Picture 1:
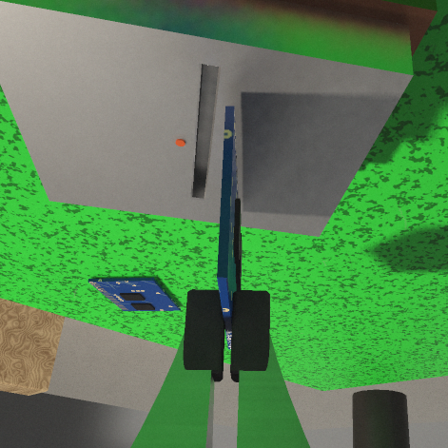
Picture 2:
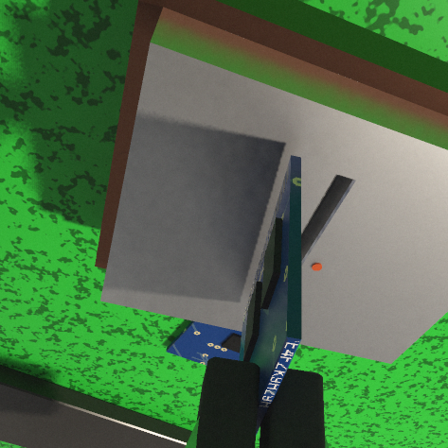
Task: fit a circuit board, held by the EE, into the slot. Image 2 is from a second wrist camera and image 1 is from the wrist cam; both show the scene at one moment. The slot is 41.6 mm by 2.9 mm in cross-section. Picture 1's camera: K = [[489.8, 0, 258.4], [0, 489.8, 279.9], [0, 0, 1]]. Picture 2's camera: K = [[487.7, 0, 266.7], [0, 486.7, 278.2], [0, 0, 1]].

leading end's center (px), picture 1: (233, 173)
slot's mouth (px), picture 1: (202, 145)
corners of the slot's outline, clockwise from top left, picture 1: (201, 65), (218, 68), (203, 199), (192, 198)
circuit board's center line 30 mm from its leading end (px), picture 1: (228, 303)
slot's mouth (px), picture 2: (295, 260)
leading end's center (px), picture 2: (267, 248)
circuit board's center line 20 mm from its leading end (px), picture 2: (261, 340)
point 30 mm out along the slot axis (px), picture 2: (302, 402)
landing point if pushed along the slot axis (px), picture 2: (267, 237)
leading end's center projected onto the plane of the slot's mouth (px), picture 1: (234, 161)
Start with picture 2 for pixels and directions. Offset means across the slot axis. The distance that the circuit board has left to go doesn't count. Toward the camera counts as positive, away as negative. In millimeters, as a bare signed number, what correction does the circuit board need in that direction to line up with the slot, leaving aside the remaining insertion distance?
-6
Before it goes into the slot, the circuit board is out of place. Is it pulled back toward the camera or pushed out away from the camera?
Pulled back
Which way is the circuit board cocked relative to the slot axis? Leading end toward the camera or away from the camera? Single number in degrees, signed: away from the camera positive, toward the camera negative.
1
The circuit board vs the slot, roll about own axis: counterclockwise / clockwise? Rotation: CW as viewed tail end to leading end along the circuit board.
counterclockwise
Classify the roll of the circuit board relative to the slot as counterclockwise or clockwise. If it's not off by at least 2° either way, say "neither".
counterclockwise
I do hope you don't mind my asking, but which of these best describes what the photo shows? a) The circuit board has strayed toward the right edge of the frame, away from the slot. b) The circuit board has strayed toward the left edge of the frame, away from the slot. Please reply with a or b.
b
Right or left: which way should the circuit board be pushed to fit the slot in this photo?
It should be pushed to the right.
